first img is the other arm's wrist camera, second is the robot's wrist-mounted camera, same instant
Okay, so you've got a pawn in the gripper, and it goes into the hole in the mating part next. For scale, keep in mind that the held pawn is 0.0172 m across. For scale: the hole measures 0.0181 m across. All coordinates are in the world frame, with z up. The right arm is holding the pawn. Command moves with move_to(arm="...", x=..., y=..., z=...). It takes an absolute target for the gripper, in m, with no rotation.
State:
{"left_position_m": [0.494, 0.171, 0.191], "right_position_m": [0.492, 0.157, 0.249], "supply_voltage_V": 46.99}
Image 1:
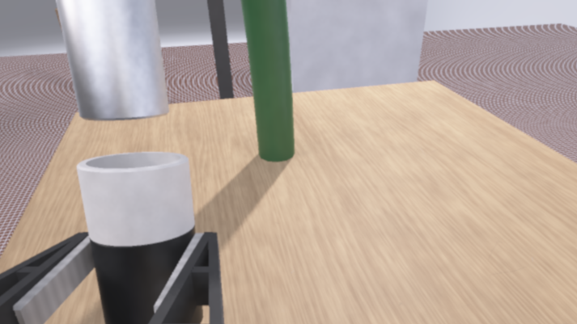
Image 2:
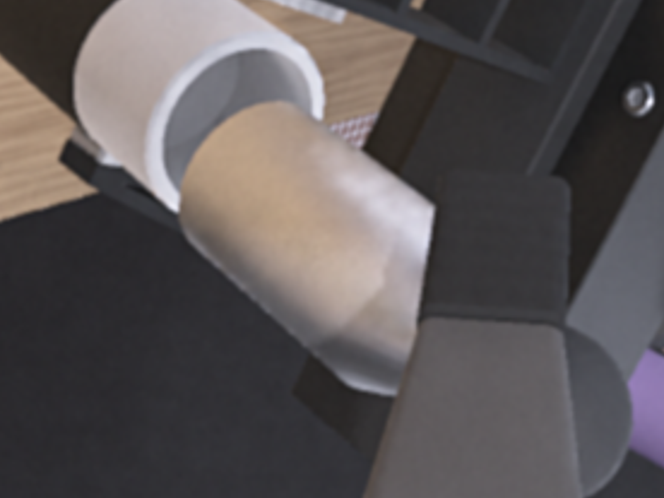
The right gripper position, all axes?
[0.492, 0.157, 0.249]
